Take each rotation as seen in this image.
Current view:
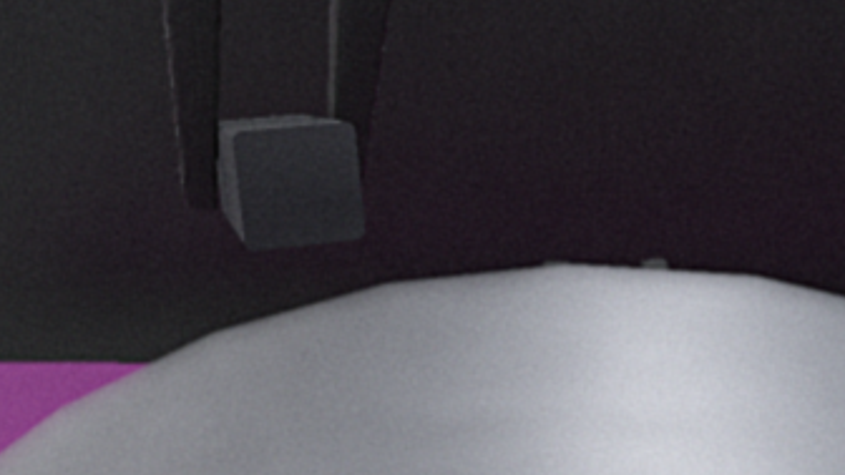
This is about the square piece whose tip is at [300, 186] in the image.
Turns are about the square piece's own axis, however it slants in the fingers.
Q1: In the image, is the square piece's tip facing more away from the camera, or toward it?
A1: toward

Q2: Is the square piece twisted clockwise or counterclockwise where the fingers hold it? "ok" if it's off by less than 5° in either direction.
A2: counterclockwise

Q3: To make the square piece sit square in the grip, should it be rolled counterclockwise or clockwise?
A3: clockwise
